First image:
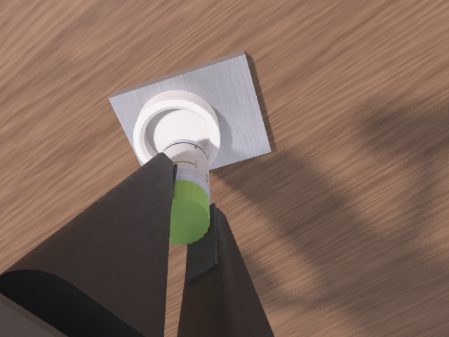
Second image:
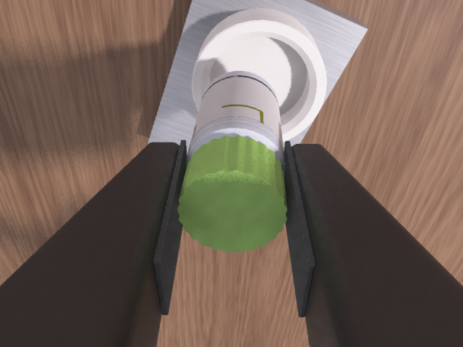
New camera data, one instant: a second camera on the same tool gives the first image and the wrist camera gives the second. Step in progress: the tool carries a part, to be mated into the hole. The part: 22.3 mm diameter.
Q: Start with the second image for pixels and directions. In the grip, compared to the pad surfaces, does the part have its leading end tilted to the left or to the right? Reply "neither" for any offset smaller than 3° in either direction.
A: neither
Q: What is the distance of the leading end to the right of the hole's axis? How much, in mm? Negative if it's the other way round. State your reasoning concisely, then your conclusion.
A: Leading end at [239, 104], hole at [258, 90]
Gap along the axis ≈ 10.0 mm
Pushed straight in, it lands at [240, 90]
Its miss has a component of 17.6 px to the left
Scale that way ≈ 3.2 px/mm
Offset = 17.6 / 3.2 = 5.5 mm
Answer: -5.5
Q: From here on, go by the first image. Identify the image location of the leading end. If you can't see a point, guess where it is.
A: [184, 158]
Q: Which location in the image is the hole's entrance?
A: [177, 141]
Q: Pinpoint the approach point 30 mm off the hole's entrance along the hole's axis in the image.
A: [173, 173]
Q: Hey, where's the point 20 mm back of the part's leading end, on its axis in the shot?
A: [182, 181]
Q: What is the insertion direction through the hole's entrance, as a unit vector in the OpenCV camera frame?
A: [-0.06, -0.50, 0.87]
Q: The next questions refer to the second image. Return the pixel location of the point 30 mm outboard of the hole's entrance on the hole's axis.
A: [259, 140]
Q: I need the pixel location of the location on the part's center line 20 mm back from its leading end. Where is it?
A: [237, 140]
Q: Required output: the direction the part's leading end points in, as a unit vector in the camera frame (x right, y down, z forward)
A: [0.05, -0.59, 0.81]
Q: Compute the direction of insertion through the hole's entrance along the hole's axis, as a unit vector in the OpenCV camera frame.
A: [0.05, -0.59, 0.81]
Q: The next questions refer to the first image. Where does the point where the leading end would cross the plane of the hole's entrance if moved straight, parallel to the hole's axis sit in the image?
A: [185, 148]
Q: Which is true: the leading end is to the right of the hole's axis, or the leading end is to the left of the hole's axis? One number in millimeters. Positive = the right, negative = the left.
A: 4.1
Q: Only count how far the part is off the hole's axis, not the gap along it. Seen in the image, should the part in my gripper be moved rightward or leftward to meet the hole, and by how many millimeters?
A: Leftward, 4.1 mm
